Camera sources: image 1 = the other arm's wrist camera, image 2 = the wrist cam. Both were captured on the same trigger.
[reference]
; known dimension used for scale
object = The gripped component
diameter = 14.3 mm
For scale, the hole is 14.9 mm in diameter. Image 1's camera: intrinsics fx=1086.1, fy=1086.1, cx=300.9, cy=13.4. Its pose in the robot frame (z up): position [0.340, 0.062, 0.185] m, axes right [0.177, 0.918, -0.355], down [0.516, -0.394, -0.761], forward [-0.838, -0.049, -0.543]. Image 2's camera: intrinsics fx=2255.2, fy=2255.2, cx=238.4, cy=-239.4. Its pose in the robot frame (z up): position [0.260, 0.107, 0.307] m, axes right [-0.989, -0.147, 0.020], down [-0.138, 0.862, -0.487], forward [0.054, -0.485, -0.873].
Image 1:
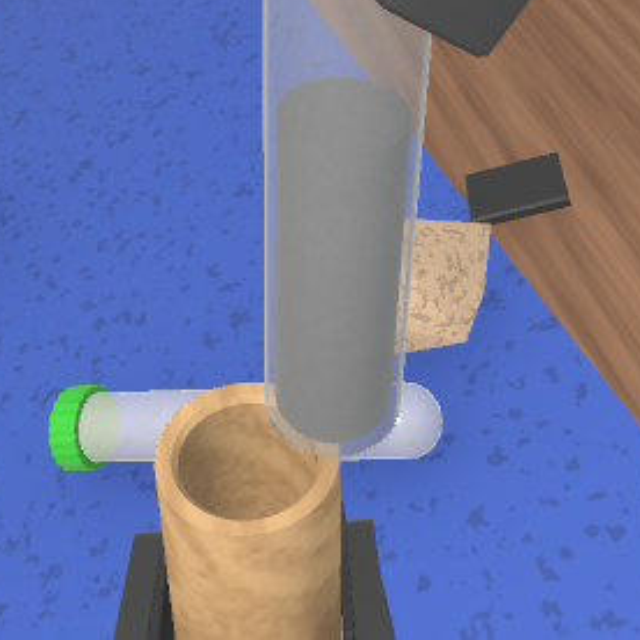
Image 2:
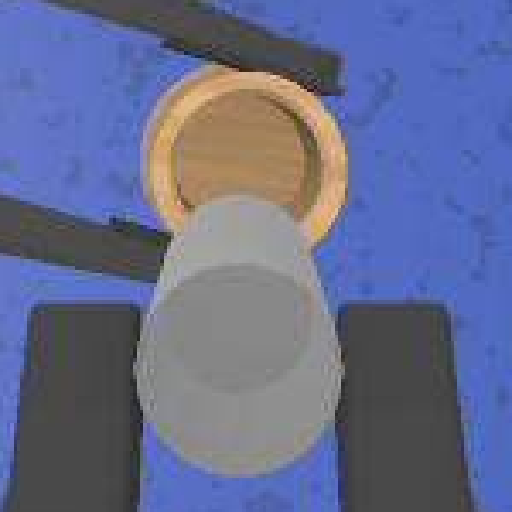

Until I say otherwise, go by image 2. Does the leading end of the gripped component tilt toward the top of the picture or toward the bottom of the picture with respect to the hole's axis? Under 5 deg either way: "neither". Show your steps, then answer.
Leading end at (238, 267)
50 mm back along its center line: (238, 337)
If it were straight, that would be at (261, 320)
The difference has a component of 16.9 px toward the bottom of the picture
At about 13.53 px/mm, that's 16.9 / 13.53 = 1.2 mm
Its back end leans asin(1.2 / 50) = 1° that way, so its leading end points toward the top of the picture
=> neither
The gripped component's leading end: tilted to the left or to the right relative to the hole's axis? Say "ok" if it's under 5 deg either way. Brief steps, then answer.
Leading end at (238, 267)
50 mm back along its center line: (238, 337)
If it were straight, that would be at (261, 320)
The difference has a component of 22.1 px to the left
At about 13.18 px/mm, that's 22.1 / 13.18 = 1.7 mm
Its back end leans asin(1.7 / 50) = 2° that way, so its leading end points to the right
=> ok
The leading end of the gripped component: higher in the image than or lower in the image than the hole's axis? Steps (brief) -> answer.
Leading end at (238, 267), hole at (249, 170)
Gap along the axis ≈ 5.0 mm
Pushed straight in, it lands at (237, 263)
Its miss has a component of 93.5 px toward the bottom of the picture
Scale that way ≈ 10.16 px/mm
Offset = 93.5 / 10.16 = 9.2 mm
=> Lower
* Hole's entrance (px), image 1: (247, 453)
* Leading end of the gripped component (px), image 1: (332, 405)
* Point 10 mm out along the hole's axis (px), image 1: (243, 385)
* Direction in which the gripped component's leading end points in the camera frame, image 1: [-0.01, 0.87, 0.49]
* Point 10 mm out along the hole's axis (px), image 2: (253, 174)
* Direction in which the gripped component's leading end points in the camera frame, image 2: [0.00, 0.12, 0.99]
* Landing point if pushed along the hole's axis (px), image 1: (332, 438)
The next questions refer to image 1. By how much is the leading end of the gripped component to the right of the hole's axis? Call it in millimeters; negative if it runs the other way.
9.2
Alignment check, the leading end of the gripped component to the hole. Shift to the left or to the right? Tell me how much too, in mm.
Left, 9.2 mm
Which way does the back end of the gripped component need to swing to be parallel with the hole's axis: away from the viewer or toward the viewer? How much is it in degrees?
Away, 1 deg
